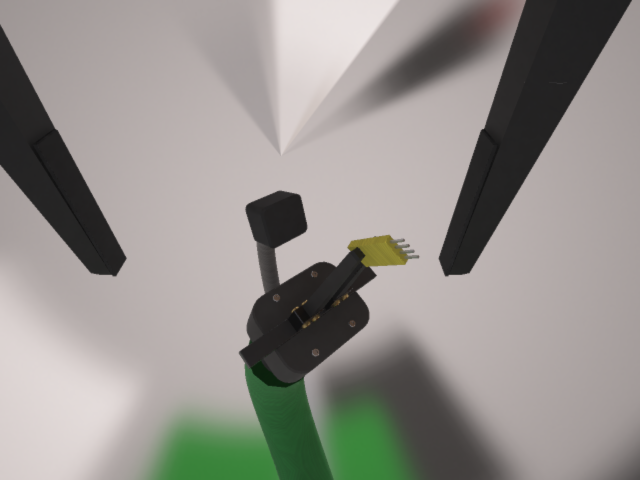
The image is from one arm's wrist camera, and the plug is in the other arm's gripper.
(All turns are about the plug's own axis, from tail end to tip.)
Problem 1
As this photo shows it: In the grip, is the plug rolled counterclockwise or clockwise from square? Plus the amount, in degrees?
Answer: counterclockwise, 24°
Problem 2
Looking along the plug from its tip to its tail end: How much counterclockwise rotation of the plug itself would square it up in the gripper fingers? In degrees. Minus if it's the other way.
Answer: -24
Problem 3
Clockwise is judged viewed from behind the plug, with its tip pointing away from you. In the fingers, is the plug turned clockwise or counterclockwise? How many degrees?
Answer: clockwise, 24°
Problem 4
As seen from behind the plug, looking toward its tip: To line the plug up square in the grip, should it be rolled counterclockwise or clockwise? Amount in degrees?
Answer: counterclockwise, 24°
